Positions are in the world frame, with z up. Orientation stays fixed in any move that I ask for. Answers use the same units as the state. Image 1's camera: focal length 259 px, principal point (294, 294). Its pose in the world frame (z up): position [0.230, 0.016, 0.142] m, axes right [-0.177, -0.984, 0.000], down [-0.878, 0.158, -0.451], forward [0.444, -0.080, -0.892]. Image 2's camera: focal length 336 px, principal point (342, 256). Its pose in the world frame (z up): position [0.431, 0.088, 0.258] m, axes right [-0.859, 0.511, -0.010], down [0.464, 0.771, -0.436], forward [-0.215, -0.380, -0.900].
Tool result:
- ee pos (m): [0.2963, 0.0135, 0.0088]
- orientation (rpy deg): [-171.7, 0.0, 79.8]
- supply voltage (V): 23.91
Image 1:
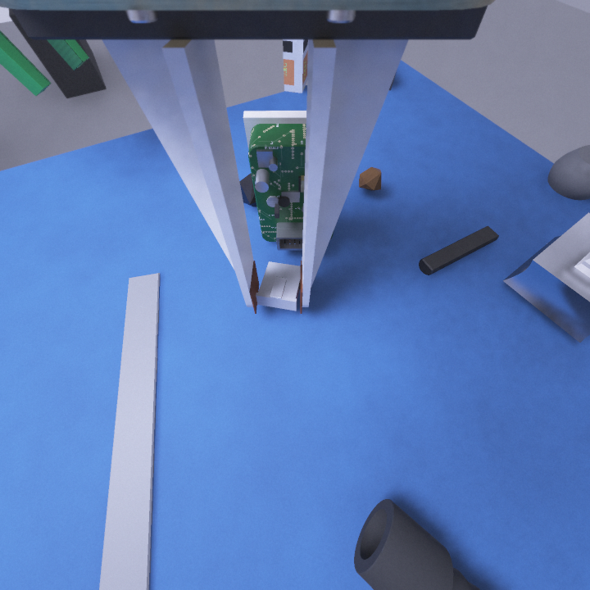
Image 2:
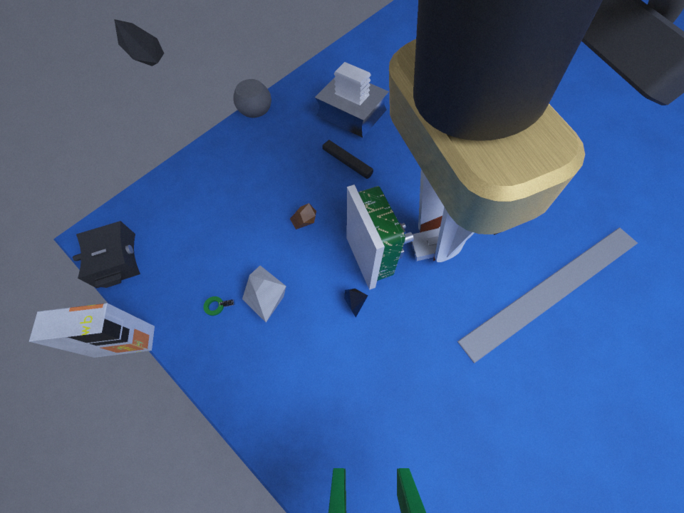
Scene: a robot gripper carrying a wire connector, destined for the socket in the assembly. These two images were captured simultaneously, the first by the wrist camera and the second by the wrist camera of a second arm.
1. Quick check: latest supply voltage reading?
23.91 V
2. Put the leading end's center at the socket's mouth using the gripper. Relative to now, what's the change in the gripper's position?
[0.0117, -0.0090, 0.0069]
